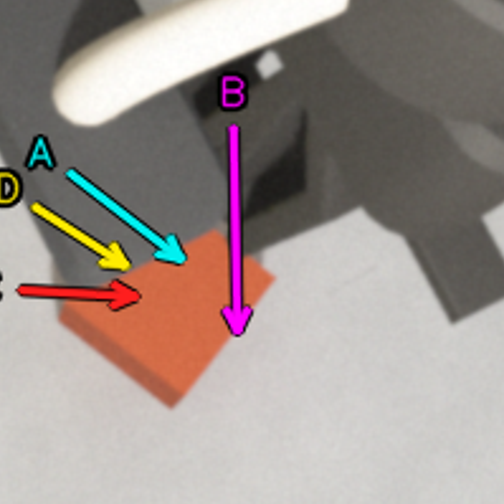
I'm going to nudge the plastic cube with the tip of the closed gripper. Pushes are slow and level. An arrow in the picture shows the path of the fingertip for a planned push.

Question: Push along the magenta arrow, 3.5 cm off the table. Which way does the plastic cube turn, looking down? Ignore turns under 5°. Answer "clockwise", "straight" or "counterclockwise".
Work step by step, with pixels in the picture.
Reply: The push goes from (233, 128) to (237, 330).
In the picture, it goes mostly down.
The center of mass is at (164, 300). Projected to the push's height, it's at (167, 295).
The push's line passes right of the center of mass.
Pushing down, right of the center of mass, turns it clockwise.
Answer: clockwise
